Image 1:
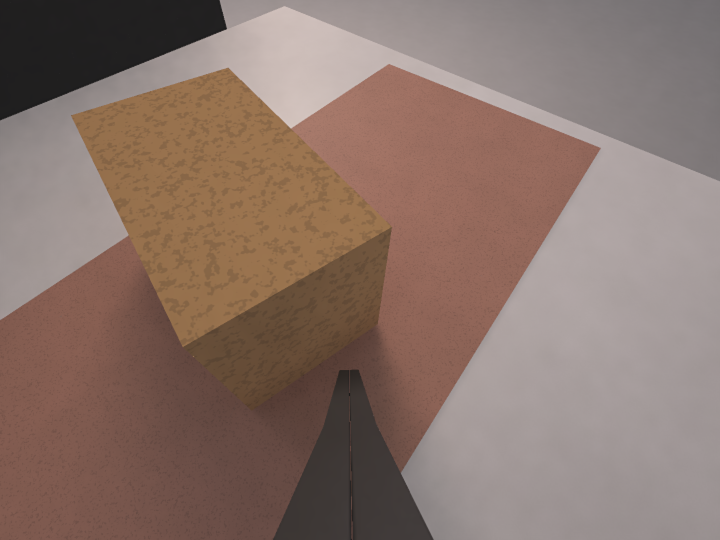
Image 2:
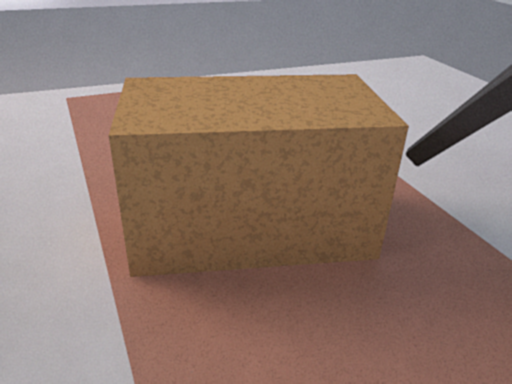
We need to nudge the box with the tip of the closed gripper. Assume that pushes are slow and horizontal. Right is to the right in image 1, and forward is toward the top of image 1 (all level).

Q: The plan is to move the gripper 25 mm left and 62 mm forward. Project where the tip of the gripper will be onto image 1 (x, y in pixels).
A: (304, 266)

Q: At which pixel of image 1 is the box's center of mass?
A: (239, 229)

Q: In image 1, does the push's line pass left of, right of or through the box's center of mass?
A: Right of it

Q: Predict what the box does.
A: It slides, and turns counterclockwise by about 10° (seen from above).
